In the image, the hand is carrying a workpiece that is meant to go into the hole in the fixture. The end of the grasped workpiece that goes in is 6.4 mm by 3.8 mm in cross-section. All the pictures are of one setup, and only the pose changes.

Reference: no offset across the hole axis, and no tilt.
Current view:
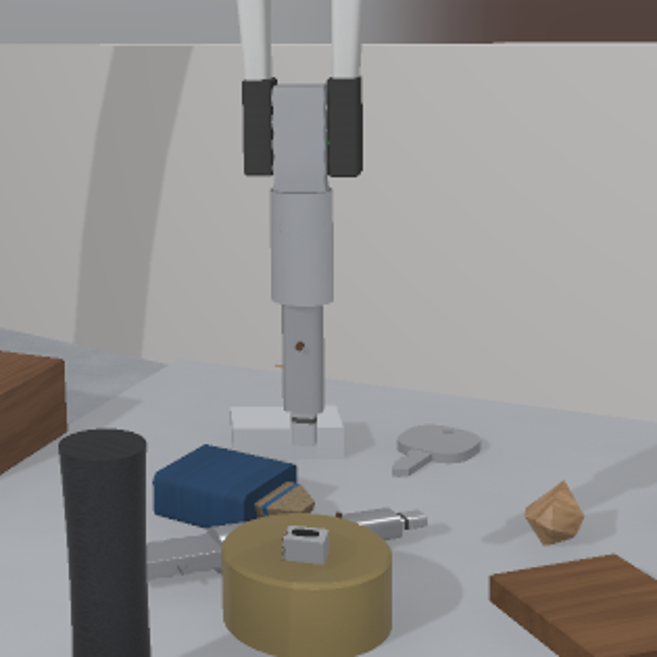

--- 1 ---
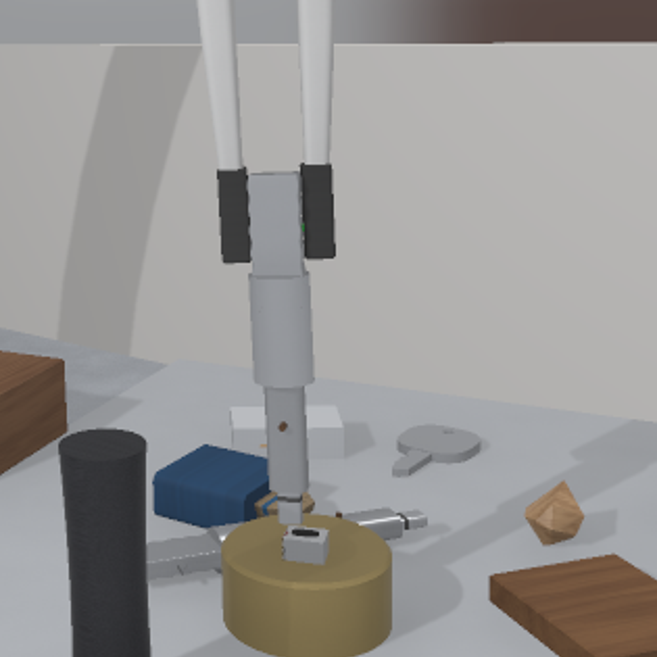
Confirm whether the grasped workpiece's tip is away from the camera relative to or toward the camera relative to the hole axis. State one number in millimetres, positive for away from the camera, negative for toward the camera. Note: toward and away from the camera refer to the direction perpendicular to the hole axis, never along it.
1.3
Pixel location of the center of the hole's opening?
(305, 533)
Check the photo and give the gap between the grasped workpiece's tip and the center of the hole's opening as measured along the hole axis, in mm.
2.5 mm

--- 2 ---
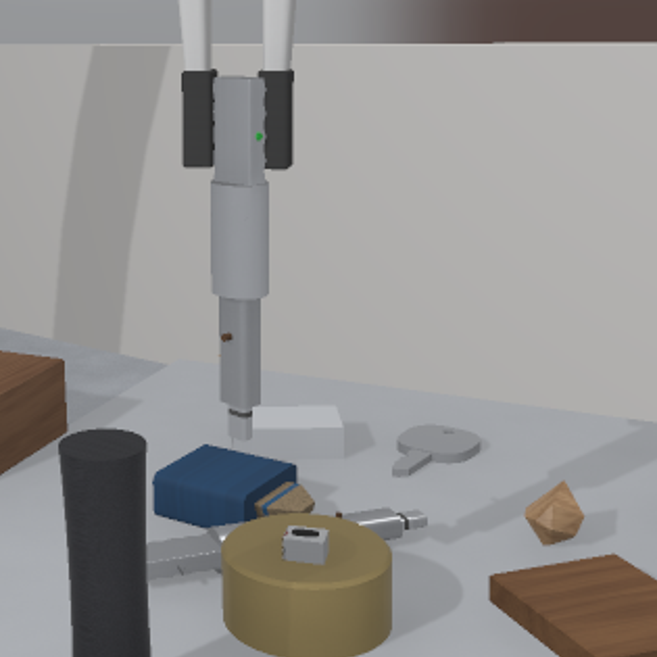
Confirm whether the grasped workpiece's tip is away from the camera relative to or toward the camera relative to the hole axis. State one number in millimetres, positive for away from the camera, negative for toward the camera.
-3.1
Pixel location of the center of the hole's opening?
(305, 533)
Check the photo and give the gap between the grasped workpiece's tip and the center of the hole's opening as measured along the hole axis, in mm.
28.4 mm

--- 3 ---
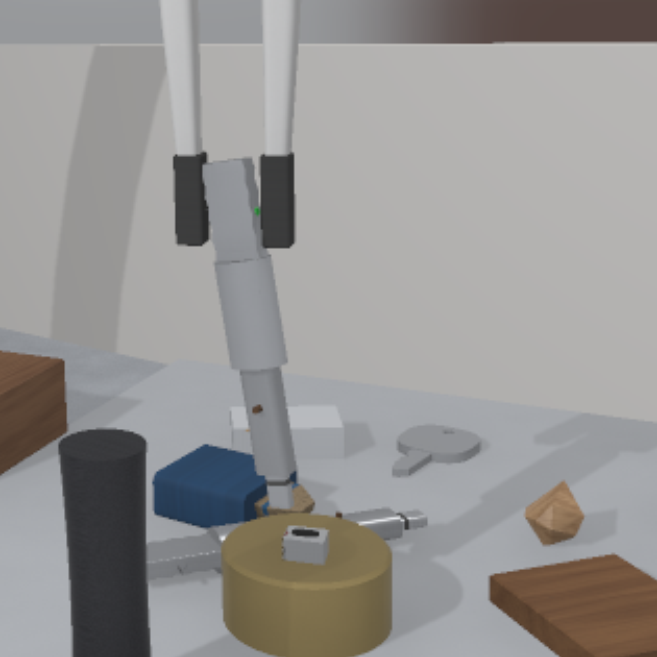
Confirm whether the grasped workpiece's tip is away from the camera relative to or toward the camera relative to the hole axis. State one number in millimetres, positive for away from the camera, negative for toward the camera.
2.8
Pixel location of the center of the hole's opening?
(305, 533)
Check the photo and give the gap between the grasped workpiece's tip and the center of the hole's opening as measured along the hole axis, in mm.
6.4 mm

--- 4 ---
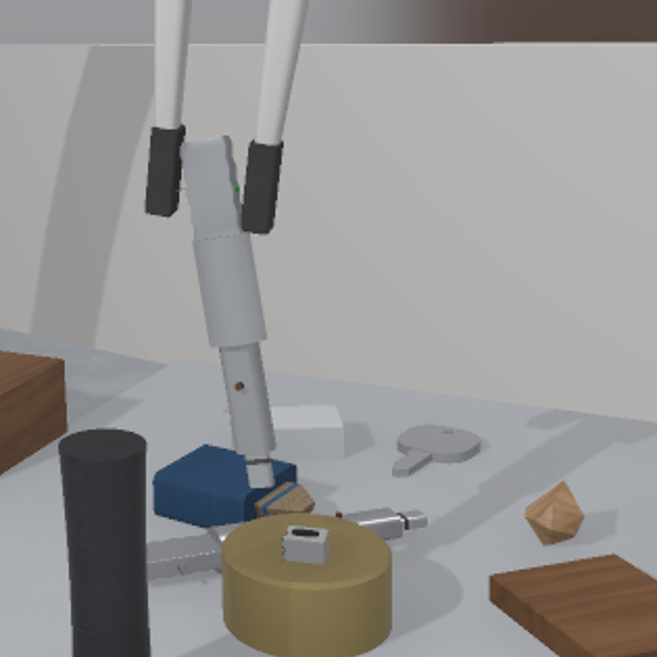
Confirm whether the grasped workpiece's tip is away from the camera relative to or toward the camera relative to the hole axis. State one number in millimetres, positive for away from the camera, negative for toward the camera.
1.9
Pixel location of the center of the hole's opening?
(305, 533)
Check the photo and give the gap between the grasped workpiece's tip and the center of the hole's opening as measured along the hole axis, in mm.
12.5 mm

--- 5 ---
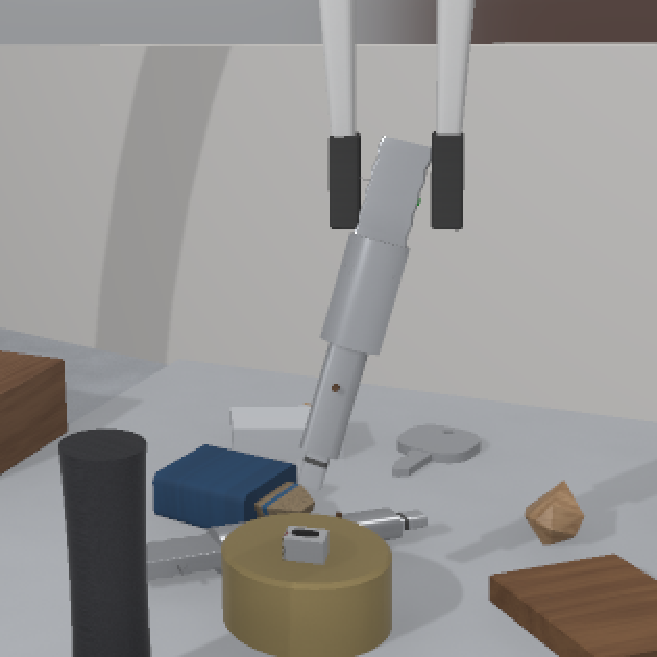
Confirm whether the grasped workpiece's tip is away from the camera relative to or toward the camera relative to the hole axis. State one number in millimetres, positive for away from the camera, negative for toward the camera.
0.9
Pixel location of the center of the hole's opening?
(305, 533)
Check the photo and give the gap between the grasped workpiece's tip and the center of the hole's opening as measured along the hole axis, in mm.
13.2 mm

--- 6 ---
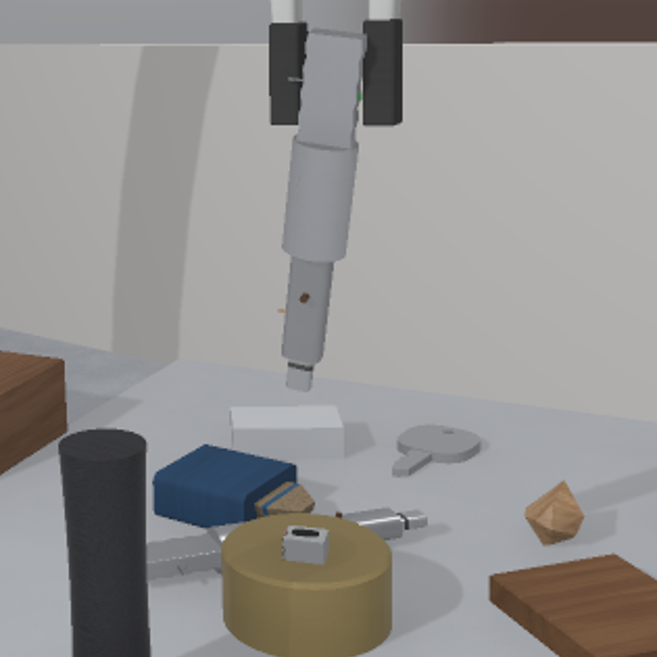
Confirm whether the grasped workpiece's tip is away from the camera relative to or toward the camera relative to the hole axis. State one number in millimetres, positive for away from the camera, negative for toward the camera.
-0.6
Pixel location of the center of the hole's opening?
(305, 533)
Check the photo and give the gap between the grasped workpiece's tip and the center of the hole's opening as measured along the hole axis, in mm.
41.6 mm

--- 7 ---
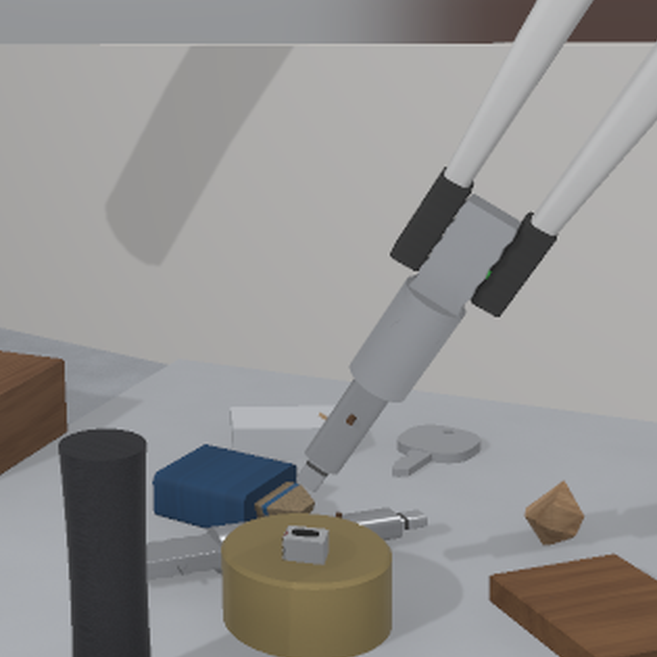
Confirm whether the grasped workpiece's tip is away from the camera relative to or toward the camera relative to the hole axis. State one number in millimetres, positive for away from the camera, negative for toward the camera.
4.3
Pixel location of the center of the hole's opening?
(305, 533)
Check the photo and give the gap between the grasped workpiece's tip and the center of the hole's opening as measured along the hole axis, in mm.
12.6 mm
